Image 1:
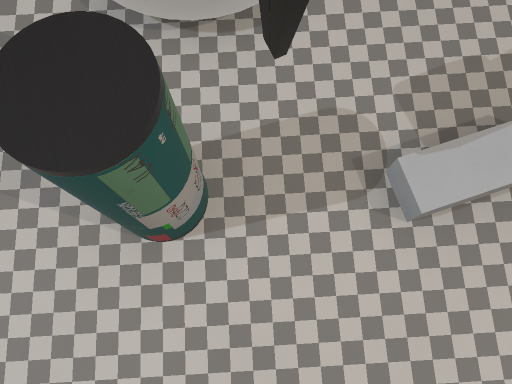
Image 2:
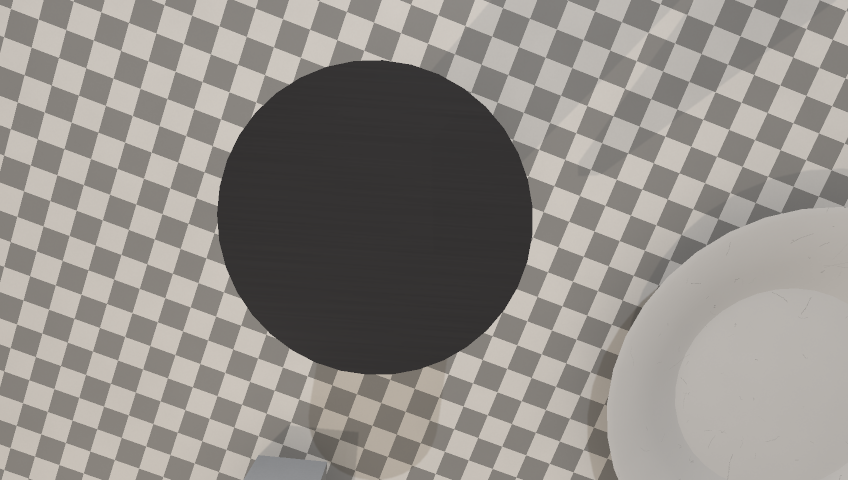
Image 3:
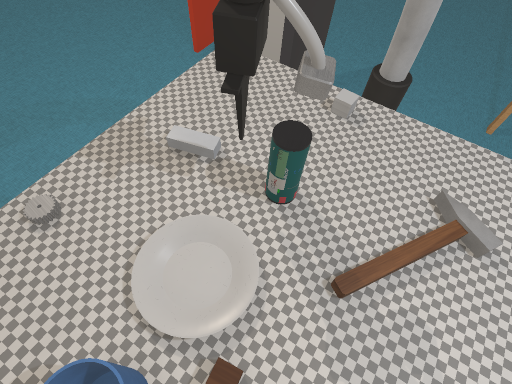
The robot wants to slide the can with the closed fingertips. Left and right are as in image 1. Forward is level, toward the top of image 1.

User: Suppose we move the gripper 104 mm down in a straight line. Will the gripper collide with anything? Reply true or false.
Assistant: true
